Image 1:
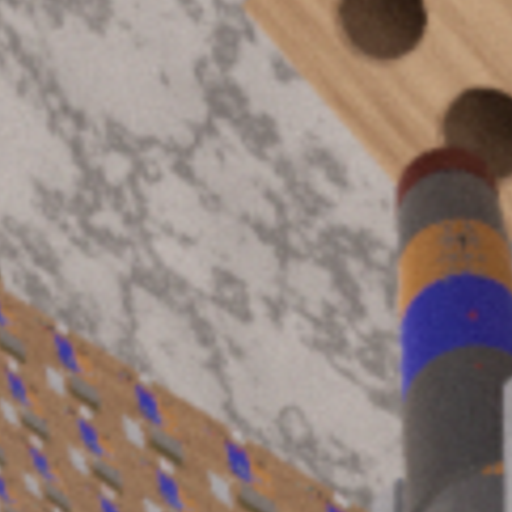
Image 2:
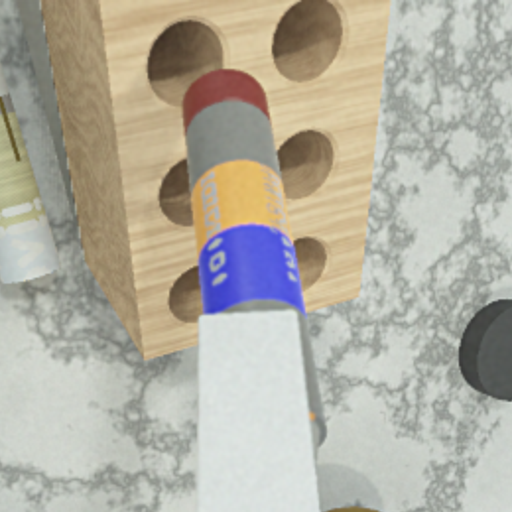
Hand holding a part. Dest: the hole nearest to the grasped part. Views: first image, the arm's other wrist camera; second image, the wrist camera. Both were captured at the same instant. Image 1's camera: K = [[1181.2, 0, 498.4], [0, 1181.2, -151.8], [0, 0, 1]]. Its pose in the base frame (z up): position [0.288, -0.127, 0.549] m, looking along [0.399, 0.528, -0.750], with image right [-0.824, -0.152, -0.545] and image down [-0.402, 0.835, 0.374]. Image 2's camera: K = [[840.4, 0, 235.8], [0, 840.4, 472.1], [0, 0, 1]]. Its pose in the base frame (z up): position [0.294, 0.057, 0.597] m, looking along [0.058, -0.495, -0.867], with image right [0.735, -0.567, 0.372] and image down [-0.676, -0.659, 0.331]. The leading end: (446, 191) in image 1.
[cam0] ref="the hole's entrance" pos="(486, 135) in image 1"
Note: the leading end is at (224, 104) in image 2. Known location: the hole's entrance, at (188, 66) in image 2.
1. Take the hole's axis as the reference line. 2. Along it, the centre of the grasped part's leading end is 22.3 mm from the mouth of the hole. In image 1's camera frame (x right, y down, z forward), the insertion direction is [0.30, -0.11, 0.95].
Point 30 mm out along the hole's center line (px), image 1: (427, 200)
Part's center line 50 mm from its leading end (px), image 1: (468, 374)
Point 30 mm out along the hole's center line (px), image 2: (247, 122)
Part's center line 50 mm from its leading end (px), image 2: (252, 300)
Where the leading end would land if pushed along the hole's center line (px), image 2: (181, 63)
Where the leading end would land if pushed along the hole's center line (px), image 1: (487, 144)
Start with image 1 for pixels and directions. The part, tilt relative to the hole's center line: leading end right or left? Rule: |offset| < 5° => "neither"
Left
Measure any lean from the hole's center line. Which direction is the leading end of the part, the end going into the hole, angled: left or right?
left
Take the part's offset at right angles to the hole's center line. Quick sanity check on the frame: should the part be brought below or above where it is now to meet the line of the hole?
Above
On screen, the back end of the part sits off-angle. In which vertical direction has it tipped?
Down
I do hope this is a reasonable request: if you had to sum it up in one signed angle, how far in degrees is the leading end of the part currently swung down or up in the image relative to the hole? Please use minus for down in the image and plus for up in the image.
+3°
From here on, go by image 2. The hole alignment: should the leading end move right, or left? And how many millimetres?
Right, 1.4 mm
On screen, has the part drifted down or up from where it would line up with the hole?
Up
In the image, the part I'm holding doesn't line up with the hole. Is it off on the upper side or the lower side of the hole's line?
upper
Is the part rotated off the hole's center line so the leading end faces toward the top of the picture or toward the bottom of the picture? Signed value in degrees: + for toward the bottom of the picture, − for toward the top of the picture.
-14
